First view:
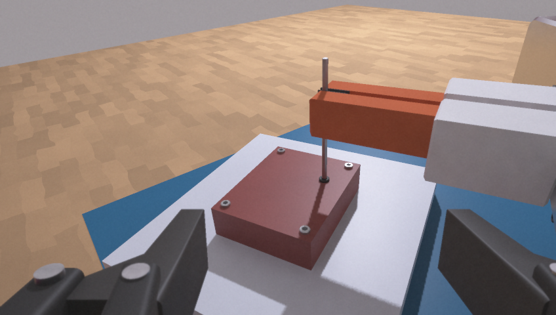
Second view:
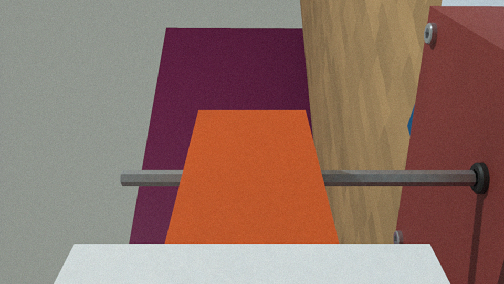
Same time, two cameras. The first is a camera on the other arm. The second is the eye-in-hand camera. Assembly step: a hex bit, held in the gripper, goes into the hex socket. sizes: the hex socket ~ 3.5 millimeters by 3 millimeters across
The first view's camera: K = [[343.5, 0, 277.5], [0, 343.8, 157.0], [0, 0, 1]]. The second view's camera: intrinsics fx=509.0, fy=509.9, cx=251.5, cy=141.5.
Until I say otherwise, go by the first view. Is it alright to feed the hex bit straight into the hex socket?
Yes. It's lined up and straight, so guide it straight in.
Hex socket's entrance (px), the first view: (324, 177)
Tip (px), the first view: (324, 177)
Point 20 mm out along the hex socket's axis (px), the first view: (324, 146)
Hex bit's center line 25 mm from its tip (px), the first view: (324, 137)
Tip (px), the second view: (473, 178)
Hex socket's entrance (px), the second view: (474, 177)
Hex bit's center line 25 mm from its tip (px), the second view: (340, 178)
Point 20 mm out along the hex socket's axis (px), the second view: (368, 177)
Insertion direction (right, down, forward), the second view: [1.00, 0.00, 0.00]
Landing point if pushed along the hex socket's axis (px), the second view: (474, 178)
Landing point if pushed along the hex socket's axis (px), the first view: (324, 177)
